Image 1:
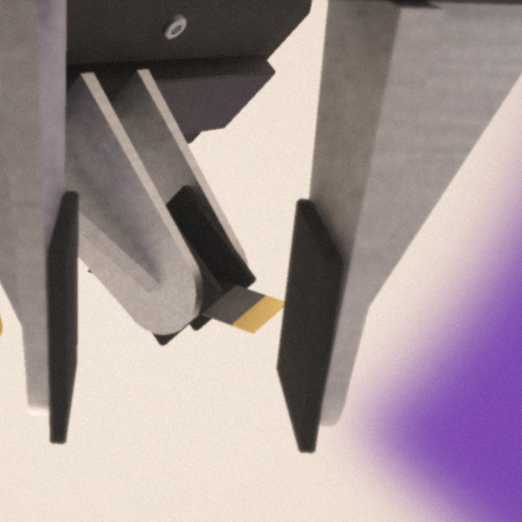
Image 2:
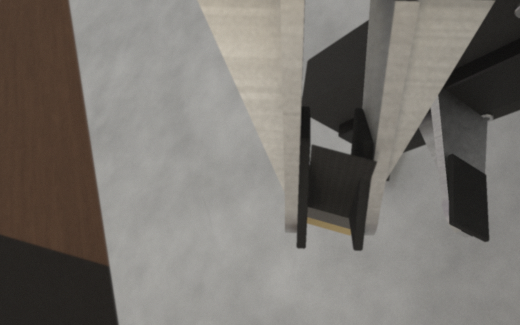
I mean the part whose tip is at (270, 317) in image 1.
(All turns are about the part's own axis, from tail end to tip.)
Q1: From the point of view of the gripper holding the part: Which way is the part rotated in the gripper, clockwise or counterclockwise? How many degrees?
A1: Clockwise, 14°
